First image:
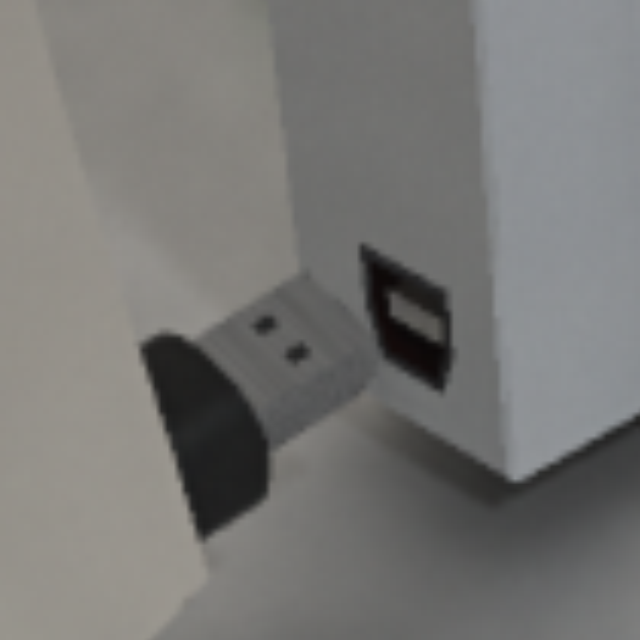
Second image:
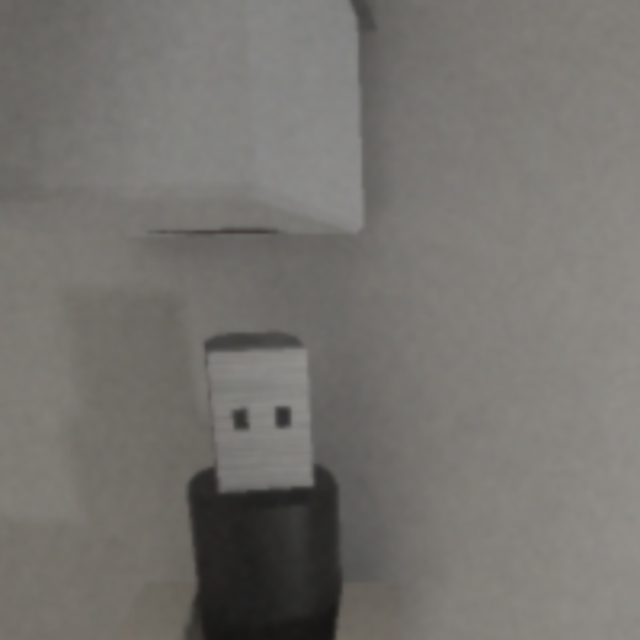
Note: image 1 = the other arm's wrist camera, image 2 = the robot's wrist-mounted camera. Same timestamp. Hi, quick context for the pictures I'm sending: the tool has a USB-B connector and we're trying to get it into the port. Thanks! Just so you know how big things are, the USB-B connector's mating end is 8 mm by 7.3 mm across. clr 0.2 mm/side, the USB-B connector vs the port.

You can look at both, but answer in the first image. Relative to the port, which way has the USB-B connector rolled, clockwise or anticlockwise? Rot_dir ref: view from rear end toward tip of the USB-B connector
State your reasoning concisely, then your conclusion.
Across its tip, its midline runs from [306, 303] to [376, 368]
Matched to the port, that would run from [307, 315] to [374, 356]
So it's rolled about 16° clockwise
=> Clockwise

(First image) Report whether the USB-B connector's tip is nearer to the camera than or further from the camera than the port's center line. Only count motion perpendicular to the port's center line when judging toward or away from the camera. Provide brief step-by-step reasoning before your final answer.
The first image: tip at [341, 335], port at [408, 322]
The second image: tip at [252, 339], port at [223, 231]
Let g be the gap along the axis, d the offset away from the first image's camera, and s the offset downward in the first image
s ≈ -1.4 mm
In the first image it looks 4.9 mm out along the axis: 0.85 g + 0.52 d = 4.9
In the second image it looks 1.7 mm across the axis (right is positive): -0.64 d + 0.76 s = 1.7
Solving: g = 8.4 mm, d = -4.3 mm
=> Nearer

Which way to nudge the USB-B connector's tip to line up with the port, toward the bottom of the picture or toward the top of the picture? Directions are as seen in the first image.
Down

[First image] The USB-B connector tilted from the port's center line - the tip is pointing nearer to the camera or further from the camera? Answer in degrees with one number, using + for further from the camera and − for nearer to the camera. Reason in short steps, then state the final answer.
Tip at [341, 335]
10 mm back along its center line: [236, 402]
If it were straight, that would be at [236, 390]
The difference has a component of 5.3 px further from the camera
At about 6.52 px/mm, that's 5.3 / 6.52 = 0.8 mm
Its rear end leans asin(0.8 / 10) = 5° that way, so its tip points nearer to the camera
=> -5

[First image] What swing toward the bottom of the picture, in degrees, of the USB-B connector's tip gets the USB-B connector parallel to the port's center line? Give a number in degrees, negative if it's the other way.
4

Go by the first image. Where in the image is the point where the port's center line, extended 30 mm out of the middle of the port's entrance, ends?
[96, 486]

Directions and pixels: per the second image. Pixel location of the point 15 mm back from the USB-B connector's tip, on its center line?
[264, 511]

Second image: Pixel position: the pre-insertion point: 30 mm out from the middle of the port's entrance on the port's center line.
[250, 575]

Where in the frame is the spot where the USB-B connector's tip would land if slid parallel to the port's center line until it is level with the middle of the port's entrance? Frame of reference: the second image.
[244, 229]

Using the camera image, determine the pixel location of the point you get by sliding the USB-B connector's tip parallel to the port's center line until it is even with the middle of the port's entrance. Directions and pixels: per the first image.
[426, 291]

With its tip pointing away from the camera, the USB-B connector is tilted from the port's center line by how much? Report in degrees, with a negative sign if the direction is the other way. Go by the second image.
-6
